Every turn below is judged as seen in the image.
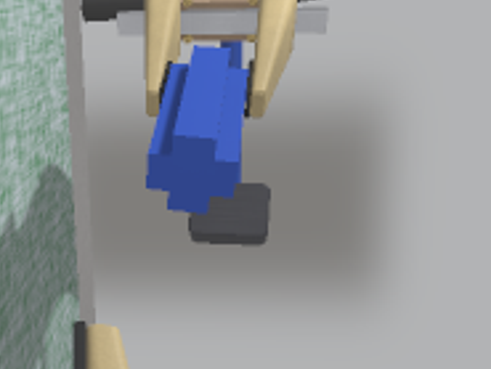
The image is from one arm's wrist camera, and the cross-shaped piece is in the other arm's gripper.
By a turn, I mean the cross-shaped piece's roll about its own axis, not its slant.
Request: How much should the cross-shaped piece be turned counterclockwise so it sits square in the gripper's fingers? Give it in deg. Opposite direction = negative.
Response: 5
